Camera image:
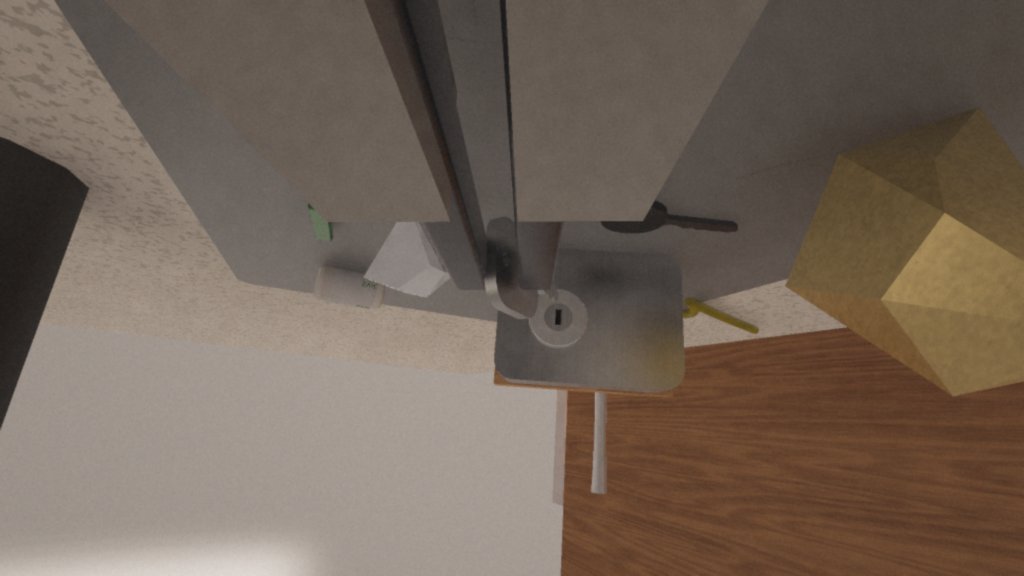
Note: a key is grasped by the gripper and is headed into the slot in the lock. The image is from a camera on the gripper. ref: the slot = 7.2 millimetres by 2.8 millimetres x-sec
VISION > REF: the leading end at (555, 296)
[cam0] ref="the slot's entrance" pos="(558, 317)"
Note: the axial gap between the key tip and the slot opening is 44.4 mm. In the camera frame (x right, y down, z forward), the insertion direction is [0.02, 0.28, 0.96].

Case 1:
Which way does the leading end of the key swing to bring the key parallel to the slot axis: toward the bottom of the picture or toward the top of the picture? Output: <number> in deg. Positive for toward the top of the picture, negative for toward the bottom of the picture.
1
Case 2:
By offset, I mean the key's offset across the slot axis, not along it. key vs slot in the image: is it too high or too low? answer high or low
low
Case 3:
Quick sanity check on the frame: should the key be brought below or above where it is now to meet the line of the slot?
Above
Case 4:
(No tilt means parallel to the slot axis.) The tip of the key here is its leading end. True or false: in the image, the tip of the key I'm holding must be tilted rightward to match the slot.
False
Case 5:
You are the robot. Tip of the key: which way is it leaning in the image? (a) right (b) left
a
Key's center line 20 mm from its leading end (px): (531, 280)
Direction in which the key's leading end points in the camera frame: [0.45, 0.27, 0.85]
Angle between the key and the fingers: 26°
